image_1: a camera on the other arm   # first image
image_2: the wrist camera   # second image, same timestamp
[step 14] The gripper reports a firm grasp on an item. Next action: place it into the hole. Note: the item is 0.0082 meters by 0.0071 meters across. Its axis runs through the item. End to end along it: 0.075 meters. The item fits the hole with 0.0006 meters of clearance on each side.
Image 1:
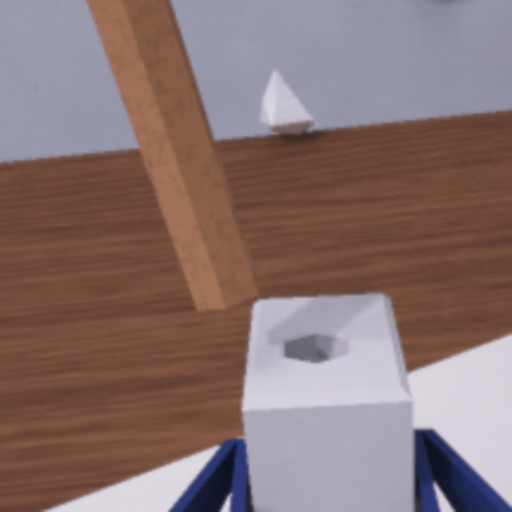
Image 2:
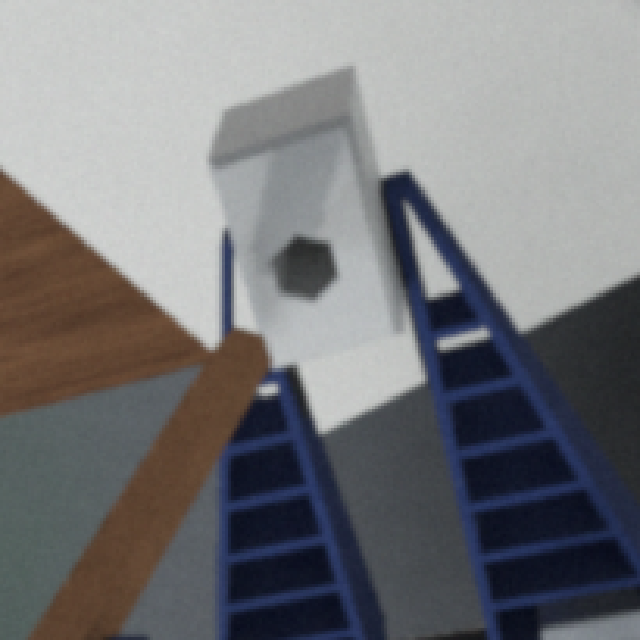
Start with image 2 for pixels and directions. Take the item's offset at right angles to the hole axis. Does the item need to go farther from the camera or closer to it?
Closer to the camera, by 8.9 mm.

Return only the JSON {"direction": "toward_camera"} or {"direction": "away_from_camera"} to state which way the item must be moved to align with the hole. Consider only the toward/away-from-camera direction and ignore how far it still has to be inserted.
{"direction": "toward_camera"}

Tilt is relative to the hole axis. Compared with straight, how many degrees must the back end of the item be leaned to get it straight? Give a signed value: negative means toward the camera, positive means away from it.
-3.5°

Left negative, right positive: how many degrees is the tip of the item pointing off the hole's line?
11.3°

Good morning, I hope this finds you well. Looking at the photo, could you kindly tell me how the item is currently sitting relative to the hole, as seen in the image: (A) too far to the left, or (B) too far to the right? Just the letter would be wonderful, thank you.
A
